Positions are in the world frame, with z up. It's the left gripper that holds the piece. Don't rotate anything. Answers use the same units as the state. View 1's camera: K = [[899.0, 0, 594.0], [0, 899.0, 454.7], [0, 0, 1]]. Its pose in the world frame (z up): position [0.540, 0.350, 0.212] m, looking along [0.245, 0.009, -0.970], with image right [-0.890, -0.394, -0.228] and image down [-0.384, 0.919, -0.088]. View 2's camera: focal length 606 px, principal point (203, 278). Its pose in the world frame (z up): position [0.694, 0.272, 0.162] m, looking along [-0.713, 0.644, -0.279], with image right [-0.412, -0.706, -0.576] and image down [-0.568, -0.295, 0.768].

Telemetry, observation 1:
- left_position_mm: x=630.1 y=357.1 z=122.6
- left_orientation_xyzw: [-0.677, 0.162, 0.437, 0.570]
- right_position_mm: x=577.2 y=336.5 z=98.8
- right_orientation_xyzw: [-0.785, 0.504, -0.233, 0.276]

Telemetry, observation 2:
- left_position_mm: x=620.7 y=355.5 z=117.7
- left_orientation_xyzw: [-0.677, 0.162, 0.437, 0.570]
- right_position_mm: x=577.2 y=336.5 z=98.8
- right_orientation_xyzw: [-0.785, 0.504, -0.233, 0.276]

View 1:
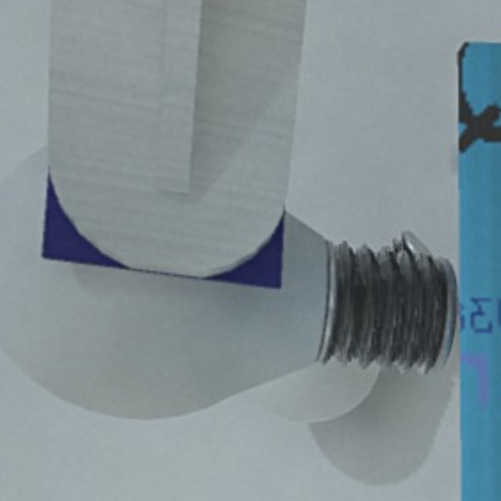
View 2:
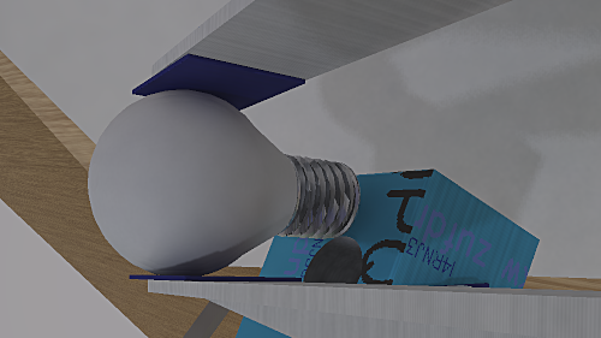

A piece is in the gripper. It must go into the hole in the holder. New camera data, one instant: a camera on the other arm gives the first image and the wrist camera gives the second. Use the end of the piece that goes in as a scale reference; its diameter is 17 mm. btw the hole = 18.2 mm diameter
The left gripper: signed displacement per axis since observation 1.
x=-9.4 y=-1.6 z=-4.9

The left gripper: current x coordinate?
620.7 mm
